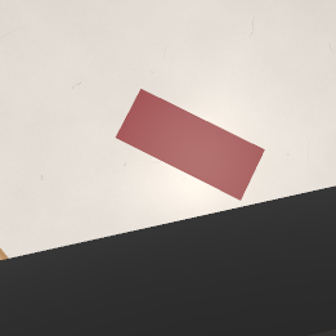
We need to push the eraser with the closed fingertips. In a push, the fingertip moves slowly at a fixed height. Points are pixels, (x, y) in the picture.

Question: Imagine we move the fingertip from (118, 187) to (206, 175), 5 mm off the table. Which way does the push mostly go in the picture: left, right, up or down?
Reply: right

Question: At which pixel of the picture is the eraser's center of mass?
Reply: (190, 144)

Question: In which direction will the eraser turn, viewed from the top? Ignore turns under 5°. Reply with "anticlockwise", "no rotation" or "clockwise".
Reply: anticlockwise
